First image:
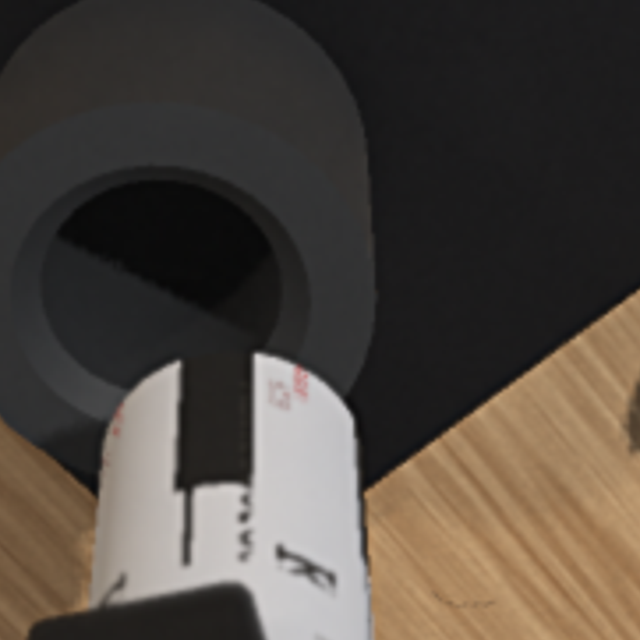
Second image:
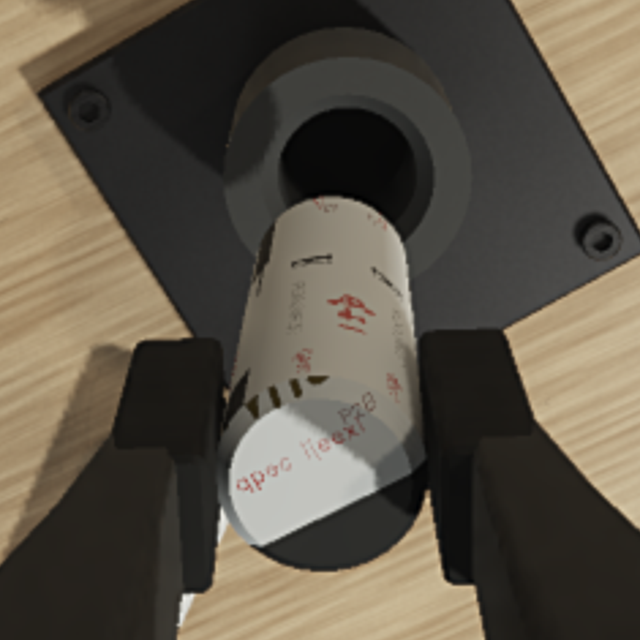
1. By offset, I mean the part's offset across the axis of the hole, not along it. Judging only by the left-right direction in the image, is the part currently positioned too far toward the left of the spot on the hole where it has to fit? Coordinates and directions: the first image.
No
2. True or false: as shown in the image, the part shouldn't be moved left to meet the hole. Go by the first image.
False
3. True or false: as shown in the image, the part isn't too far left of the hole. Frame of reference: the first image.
True
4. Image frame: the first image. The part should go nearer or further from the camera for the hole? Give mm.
Nearer, 0.8 mm.
